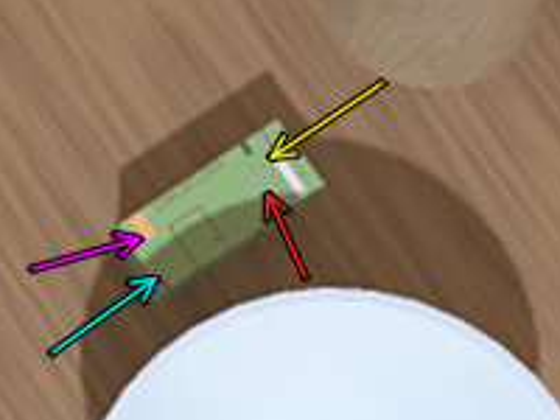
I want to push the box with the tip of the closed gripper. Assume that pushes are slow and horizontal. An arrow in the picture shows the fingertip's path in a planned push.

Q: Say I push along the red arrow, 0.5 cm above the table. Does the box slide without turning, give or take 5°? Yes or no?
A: No
